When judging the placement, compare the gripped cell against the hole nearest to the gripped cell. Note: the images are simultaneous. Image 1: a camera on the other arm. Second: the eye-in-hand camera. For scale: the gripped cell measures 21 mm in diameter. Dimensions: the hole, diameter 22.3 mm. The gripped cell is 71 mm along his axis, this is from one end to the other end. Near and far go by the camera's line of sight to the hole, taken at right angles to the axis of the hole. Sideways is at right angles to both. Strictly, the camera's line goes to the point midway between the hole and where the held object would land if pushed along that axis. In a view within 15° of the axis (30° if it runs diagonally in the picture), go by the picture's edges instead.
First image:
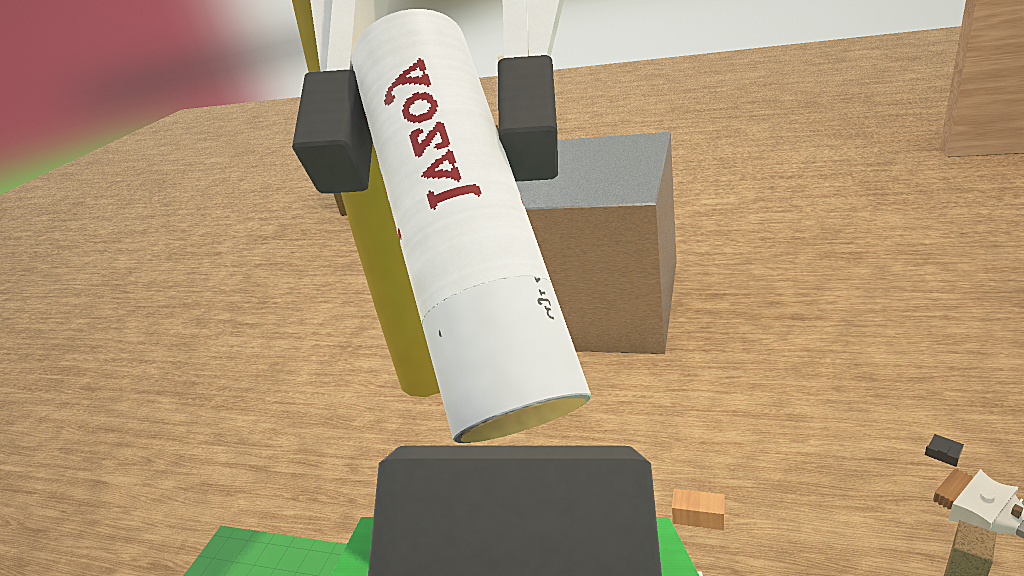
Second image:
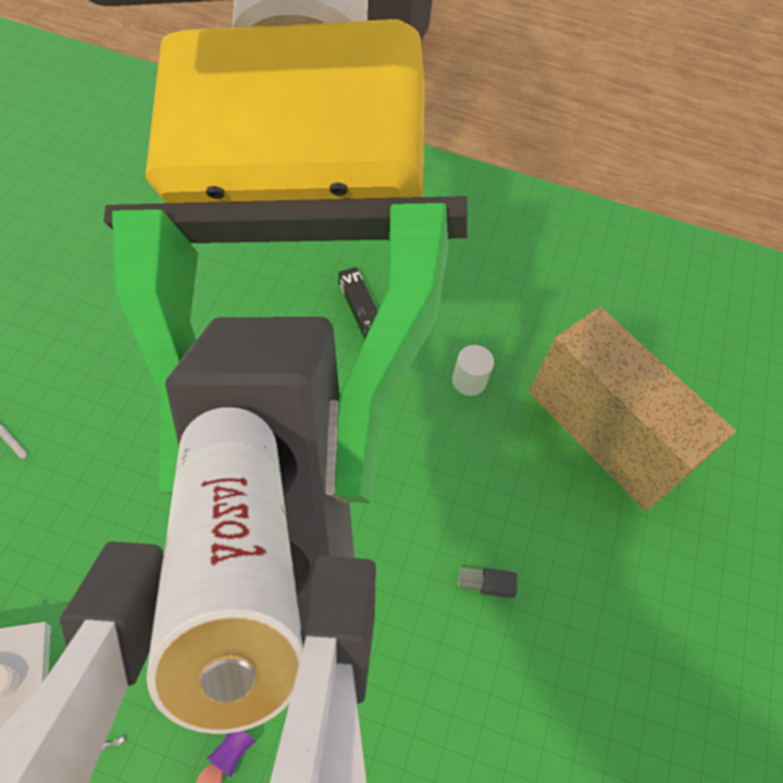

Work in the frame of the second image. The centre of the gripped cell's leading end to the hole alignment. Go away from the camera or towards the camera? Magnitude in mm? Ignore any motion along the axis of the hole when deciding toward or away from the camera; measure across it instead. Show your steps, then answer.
The second image: tip at (228, 450), hole at (250, 465)
The first image: tip at (523, 421), hole at (509, 480)
Let g be the gap along the axis, d the offset away from the second image's camera, and s the offset to the right in the second image
s ≈ -6.0 mm
In the second image it looks -1.0 mm out along the axis: 0.61 g + 0.79 d + 0.02 s = -1.0
In the first image it looks 8.2 mm out along the axis: 0.98 g - 0.16 d - 0.09 s = 8.2
Solving: g = 6.8 mm, d = -6.3 mm
Final answer: 6.3 mm away
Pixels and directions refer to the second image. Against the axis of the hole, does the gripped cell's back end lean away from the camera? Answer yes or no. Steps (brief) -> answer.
Tip at (228, 450)
50 mm back along its center line: (228, 586)
If it were straight, that would be at (140, 619)
The difference has a component of 51.9 px towards the camera
At about 4.36 px/mm, that's 51.9 / 4.36 = 11.9 mm
Its back end leans asin(11.9 / 50) = 14° that way, so its tip points away from the camera
Final answer: no
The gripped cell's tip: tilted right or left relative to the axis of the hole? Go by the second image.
left
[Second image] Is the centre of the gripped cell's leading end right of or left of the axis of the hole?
left
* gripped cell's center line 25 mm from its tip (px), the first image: (476, 269)
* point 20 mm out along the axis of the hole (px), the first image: (509, 356)
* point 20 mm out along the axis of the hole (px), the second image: (226, 518)
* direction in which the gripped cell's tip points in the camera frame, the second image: [-0.20, -0.36, 0.91]
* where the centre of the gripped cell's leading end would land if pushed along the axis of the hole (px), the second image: (236, 434)
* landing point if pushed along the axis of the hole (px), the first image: (523, 468)
